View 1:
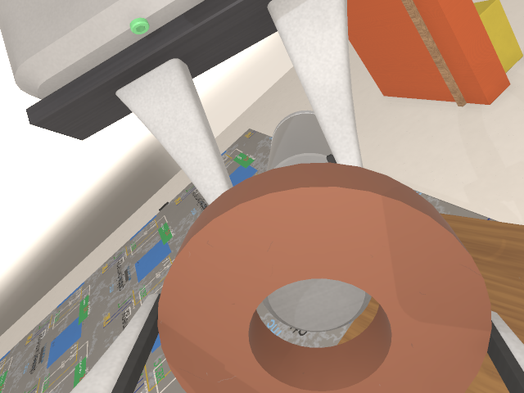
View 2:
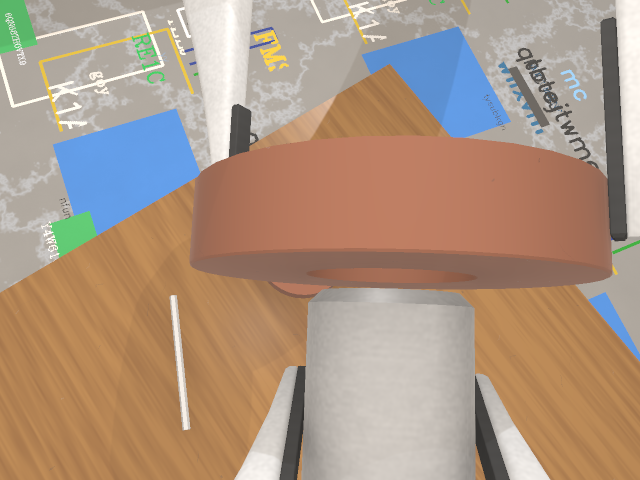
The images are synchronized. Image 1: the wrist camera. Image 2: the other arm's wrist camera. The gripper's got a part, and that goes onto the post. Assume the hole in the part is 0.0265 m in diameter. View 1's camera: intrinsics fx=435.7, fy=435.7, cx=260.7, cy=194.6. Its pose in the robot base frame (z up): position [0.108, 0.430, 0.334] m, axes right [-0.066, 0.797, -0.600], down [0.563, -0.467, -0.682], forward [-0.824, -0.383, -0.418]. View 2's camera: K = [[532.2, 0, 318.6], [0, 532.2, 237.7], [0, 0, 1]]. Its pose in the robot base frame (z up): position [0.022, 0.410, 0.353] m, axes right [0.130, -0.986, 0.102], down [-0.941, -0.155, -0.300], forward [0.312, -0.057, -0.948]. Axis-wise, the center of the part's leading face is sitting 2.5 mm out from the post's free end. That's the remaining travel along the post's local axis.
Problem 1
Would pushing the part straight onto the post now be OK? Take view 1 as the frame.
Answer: Yes. It's lined up and straight, so slide it straight on.
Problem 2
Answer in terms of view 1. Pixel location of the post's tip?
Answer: [315, 291]
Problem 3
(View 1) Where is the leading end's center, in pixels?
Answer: [316, 298]
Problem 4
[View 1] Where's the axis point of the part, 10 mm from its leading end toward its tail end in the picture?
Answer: [318, 330]
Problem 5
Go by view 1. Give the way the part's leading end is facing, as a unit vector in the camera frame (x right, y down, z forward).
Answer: [0.07, -0.39, 0.92]
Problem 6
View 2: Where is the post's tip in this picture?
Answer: [389, 292]
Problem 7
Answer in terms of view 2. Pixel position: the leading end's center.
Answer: [389, 276]
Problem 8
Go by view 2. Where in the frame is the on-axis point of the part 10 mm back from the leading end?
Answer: [390, 213]
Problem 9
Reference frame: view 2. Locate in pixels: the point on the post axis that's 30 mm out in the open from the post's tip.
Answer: [392, 108]
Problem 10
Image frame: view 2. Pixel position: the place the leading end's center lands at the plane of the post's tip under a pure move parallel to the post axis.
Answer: [389, 292]
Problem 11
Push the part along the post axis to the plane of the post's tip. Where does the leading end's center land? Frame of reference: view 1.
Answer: [315, 291]
